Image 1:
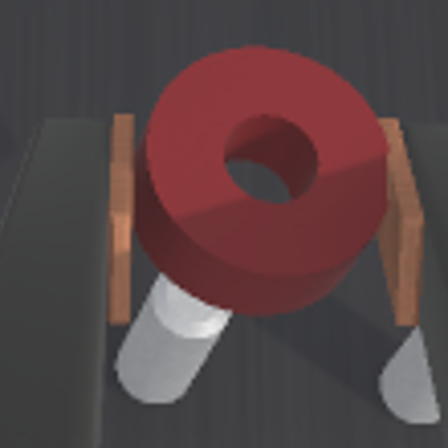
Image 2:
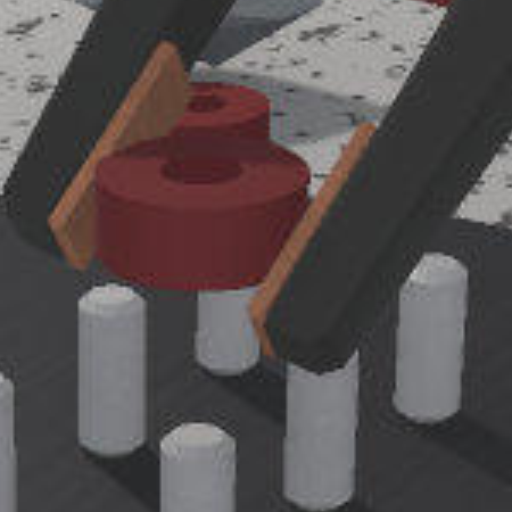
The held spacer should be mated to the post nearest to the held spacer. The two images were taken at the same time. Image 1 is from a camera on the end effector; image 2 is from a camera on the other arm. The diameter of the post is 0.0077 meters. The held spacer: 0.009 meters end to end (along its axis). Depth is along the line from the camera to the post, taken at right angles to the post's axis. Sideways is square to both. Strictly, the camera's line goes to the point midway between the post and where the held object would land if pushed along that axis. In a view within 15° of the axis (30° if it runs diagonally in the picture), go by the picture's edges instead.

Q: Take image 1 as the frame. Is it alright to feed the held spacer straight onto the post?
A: Yes. It's lined up and straight, so push it straight on.
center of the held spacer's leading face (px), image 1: x=246, y=202
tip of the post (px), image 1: x=195, y=295
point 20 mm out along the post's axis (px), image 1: x=246, y=203
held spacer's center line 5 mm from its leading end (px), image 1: x=260, y=177
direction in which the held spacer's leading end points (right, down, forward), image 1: [-0.23, 0.49, 0.84]
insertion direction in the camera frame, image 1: [-0.23, 0.49, 0.84]
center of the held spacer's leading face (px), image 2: x=200, y=252
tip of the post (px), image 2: x=197, y=434
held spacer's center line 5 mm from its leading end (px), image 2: x=200, y=204
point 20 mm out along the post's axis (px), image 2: x=200, y=251
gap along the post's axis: 20 mm
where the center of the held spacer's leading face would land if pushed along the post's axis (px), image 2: x=197, y=434
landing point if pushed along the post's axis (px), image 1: x=194, y=294
